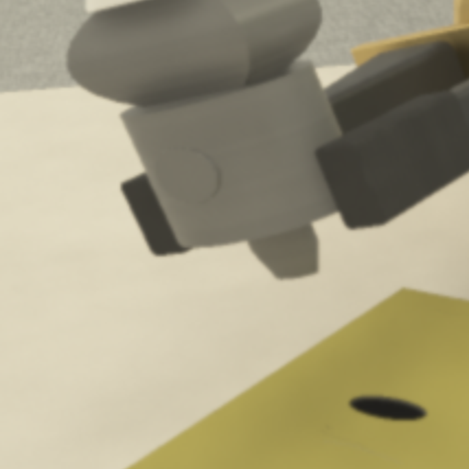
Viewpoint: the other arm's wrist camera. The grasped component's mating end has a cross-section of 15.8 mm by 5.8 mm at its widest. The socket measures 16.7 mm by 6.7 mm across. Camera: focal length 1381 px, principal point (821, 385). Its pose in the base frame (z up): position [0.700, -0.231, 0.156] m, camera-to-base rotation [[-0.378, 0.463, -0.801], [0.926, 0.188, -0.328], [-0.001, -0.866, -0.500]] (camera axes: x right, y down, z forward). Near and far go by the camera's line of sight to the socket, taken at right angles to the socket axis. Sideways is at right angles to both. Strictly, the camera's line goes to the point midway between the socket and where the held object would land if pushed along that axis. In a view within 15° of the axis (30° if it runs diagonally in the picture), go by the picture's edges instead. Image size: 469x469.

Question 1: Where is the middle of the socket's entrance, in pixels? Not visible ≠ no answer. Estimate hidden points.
(387, 408)
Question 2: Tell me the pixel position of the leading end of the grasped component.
(297, 275)
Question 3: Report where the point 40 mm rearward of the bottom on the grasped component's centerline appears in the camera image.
(205, 63)
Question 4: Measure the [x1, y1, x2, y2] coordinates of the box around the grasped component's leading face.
[276, 270, 318, 279]
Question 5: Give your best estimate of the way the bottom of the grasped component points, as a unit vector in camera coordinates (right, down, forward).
[0.25, 0.88, 0.40]
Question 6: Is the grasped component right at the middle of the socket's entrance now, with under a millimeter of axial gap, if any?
no
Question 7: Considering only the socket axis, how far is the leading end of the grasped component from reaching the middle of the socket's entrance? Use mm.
30.8 mm
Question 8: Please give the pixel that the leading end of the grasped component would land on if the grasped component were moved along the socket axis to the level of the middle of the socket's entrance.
(327, 418)
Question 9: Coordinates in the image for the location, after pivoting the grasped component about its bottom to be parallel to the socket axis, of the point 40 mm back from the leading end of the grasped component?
(252, 62)
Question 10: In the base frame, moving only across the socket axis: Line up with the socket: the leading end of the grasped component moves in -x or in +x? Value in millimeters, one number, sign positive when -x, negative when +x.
+7.6
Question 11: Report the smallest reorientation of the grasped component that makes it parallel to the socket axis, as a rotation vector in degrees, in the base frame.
[-15, -1, 0]
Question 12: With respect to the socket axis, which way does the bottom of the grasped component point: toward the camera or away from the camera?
toward
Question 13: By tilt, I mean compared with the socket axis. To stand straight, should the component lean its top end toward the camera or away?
toward
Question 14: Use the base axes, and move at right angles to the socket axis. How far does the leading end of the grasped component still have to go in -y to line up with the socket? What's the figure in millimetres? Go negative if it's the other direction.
-8.5
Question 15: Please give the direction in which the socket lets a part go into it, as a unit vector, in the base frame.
[0.00, 0.00, -1.00]
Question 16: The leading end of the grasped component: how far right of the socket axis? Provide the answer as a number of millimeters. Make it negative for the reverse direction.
-11.4
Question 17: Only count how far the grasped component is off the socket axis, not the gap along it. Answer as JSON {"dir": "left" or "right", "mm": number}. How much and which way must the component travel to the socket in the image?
{"dir": "right", "mm": 11.4}
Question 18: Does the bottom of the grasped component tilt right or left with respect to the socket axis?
right
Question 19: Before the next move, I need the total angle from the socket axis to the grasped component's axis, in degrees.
15 deg
